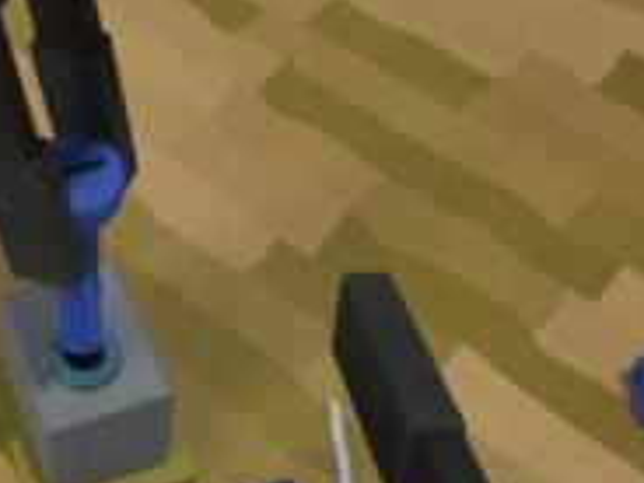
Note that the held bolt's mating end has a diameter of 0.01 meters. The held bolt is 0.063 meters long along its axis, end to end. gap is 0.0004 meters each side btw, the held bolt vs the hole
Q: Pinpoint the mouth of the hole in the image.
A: (84, 351)
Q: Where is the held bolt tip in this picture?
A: (80, 336)
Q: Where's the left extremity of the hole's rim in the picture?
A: (62, 352)
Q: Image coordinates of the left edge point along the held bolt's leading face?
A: (60, 337)
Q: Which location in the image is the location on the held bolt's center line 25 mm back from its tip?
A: (78, 279)
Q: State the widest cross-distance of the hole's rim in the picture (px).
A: 45 px
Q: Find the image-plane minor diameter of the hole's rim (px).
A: 39 px
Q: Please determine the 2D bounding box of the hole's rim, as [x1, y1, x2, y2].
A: [62, 332, 107, 371]
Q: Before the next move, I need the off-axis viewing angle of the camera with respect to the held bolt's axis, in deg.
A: 30°
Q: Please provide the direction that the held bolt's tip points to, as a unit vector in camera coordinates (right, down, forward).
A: [0.05, 0.50, 0.87]
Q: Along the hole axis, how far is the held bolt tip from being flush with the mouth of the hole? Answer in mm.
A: 7 mm
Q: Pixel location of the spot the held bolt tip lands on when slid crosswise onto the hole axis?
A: (84, 337)
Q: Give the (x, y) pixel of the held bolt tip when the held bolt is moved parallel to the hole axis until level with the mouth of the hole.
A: (81, 350)
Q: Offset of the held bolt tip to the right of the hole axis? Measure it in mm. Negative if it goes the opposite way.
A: -1
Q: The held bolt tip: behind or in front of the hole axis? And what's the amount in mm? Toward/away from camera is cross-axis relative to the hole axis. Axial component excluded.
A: 0 mm
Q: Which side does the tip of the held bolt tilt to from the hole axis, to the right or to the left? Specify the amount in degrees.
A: 0°
